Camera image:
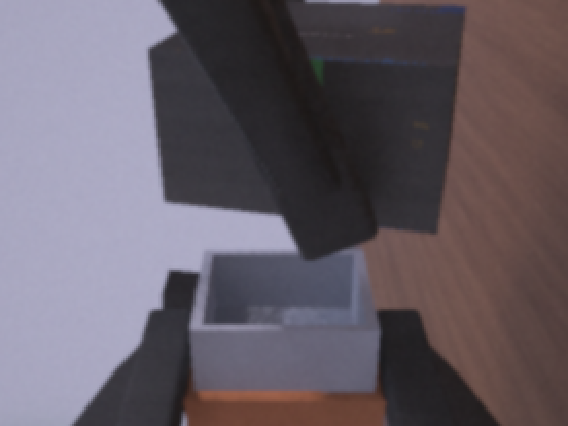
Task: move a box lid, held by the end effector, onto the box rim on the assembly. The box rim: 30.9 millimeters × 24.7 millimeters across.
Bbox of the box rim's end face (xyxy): [189, 250, 379, 330]
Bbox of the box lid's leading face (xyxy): [163, 123, 451, 236]
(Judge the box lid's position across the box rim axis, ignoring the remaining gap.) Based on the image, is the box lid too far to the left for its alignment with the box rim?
No
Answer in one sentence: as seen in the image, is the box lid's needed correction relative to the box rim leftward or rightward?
Its needed correction is leftward.
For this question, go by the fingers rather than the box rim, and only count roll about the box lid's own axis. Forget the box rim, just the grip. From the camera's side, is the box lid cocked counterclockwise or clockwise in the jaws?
clockwise
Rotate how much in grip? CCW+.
+15.4°
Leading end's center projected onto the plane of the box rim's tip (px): x=314, y=309
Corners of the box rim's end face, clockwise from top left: x=203, y=250, x=363, y=250, x=379, y=330, x=189, y=330
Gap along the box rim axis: 26 mm
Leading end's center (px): x=318, y=170
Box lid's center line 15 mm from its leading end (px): x=319, y=74
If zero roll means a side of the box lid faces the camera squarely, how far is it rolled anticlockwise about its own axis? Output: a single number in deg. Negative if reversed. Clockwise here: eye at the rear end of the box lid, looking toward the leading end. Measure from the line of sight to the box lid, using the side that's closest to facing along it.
-12.1
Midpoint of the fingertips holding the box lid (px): x=327, y=160
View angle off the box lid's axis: 64.9°
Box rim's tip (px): x=283, y=286
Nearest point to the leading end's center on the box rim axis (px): x=283, y=152
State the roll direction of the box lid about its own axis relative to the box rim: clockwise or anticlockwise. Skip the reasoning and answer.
Clockwise
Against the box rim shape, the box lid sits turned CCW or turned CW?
CW
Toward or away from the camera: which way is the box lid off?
Toward the camera
